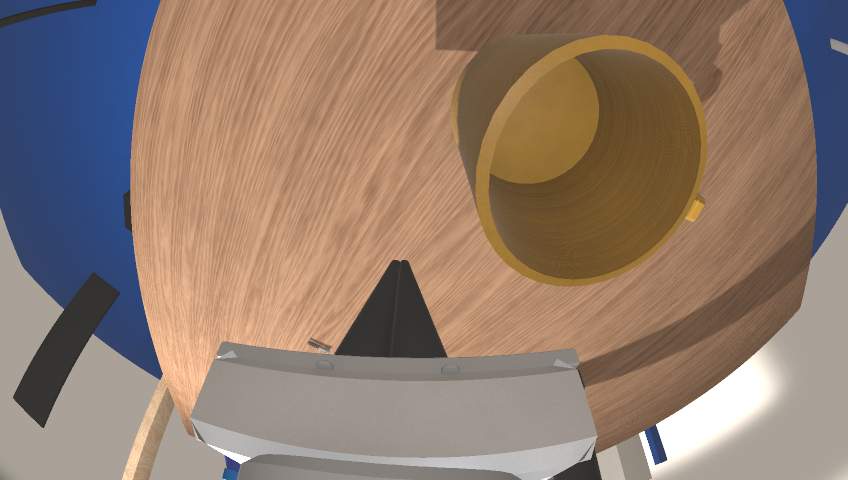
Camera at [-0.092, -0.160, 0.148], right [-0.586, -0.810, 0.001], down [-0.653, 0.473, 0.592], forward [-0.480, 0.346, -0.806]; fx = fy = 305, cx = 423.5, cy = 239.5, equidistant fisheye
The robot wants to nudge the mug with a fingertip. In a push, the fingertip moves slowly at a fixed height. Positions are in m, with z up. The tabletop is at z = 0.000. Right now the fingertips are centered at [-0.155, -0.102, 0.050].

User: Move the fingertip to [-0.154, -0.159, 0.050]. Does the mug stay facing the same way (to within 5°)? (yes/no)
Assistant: yes
